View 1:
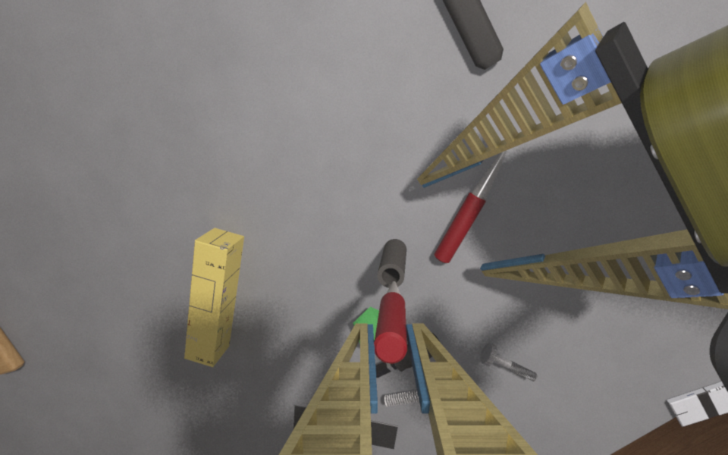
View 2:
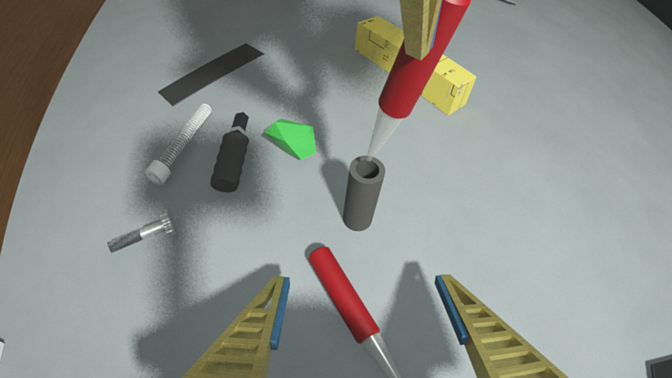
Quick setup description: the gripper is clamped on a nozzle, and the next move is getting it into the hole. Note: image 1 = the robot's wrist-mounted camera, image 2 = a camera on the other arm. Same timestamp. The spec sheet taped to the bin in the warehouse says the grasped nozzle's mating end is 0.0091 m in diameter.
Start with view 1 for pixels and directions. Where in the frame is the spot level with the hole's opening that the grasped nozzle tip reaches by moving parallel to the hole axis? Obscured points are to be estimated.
(395,275)
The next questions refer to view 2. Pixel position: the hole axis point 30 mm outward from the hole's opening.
(378,115)
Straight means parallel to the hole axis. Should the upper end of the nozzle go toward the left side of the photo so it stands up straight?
Yes
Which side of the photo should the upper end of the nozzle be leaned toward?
The left.
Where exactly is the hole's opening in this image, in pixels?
(367,169)
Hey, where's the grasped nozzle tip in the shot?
(368,159)
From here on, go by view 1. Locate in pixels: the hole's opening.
(390,276)
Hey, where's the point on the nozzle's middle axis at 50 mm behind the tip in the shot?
(391,318)
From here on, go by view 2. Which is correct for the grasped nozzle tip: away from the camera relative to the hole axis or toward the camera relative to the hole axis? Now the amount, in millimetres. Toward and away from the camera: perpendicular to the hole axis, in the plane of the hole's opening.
toward, 2.3 mm
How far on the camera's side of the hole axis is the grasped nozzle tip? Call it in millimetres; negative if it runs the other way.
+2.3
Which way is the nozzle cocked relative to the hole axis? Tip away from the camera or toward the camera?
away
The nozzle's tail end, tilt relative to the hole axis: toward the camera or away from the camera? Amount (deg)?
toward, 7°
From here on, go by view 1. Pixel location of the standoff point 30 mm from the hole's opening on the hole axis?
(386,303)
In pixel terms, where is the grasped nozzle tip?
(394,282)
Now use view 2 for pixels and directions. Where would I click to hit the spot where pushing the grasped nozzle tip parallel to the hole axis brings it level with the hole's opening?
(365,173)
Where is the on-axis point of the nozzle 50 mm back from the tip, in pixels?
(414,65)
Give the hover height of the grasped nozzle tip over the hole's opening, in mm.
8.9 mm
